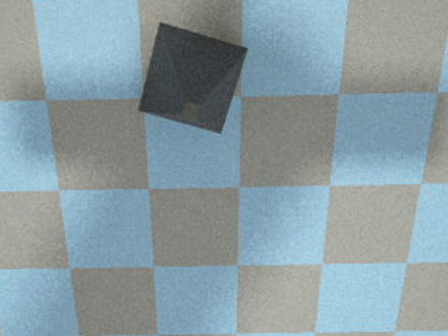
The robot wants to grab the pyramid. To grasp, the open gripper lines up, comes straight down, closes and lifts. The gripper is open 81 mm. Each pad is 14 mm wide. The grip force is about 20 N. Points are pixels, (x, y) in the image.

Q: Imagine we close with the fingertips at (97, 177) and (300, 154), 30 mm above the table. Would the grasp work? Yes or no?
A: No
